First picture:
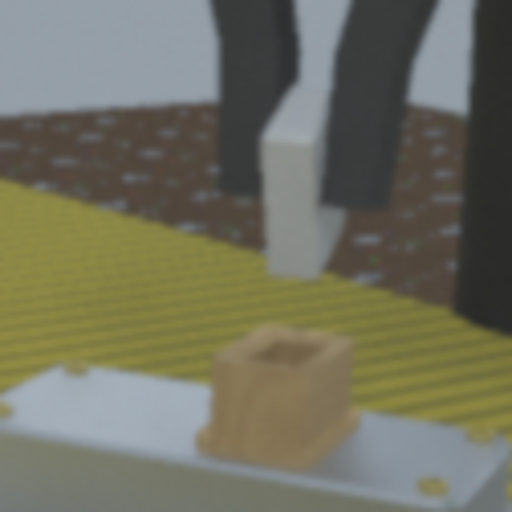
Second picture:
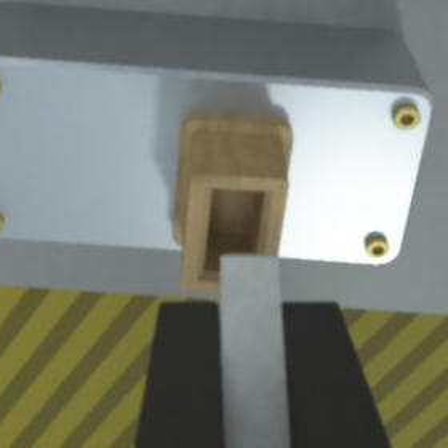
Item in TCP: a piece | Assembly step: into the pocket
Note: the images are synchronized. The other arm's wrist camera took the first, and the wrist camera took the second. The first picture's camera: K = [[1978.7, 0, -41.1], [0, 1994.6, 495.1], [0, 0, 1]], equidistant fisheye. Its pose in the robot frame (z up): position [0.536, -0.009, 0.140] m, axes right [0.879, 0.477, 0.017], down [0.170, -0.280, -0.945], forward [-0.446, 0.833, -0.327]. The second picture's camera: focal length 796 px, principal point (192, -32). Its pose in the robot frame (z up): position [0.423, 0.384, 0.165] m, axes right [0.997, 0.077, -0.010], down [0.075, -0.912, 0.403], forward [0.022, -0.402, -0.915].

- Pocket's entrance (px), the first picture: (285, 347)
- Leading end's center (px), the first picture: (307, 253)
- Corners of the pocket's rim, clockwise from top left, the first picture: (240, 356), (278, 332), (329, 339), (293, 364)
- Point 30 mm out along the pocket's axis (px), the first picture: (296, 164)
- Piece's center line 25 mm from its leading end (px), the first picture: (300, 117)
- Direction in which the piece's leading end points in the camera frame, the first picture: [0.13, 0.78, 0.61]
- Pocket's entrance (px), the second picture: (233, 237)
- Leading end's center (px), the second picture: (246, 277)
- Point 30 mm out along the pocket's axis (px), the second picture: (241, 393)
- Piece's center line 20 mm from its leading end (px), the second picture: (251, 423)
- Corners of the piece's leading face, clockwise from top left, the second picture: (227, 253), (270, 253), (264, 299), (225, 298)
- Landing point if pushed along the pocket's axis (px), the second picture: (242, 211)
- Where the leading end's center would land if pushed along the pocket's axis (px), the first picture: (302, 341)

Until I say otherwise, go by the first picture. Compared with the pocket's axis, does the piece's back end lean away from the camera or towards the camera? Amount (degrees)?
Towards, 20°

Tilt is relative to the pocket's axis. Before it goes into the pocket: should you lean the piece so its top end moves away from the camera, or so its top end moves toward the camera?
away

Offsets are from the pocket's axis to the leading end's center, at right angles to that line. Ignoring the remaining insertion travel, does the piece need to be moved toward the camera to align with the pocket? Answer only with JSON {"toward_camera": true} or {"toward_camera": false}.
{"toward_camera": true}

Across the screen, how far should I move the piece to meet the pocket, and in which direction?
2.6 mm to the left

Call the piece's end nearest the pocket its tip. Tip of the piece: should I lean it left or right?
Left.

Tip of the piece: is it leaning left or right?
Right.

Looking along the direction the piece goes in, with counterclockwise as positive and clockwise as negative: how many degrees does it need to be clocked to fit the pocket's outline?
-4°

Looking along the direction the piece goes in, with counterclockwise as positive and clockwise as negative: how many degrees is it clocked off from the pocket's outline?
4°

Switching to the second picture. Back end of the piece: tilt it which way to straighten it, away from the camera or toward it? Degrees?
Toward the camera, 20°
